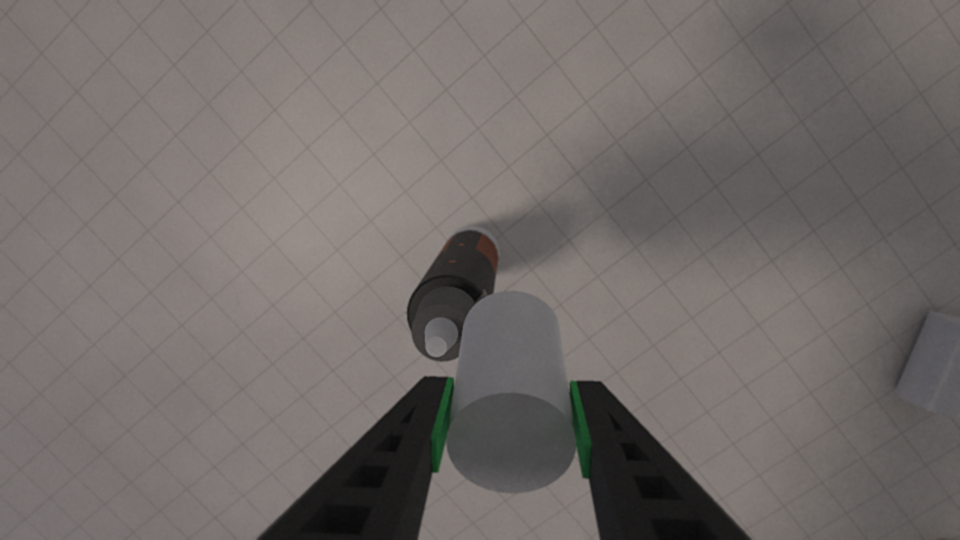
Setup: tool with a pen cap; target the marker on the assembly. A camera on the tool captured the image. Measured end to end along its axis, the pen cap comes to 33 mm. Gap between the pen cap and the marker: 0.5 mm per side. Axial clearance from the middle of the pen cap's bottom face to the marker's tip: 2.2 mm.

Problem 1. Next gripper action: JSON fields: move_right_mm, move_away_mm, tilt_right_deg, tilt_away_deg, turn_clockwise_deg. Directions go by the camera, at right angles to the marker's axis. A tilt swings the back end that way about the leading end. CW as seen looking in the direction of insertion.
{"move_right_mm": -14.9, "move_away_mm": 7.3, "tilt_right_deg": -3, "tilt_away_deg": -12, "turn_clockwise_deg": 0}
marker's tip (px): (436, 346)
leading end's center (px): (511, 333)
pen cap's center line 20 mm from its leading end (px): (511, 392)
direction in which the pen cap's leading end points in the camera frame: [0.05, -0.43, 0.90]
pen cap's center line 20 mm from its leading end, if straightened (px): (510, 371)
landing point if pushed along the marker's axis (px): (511, 329)
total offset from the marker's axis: 16.6 mm
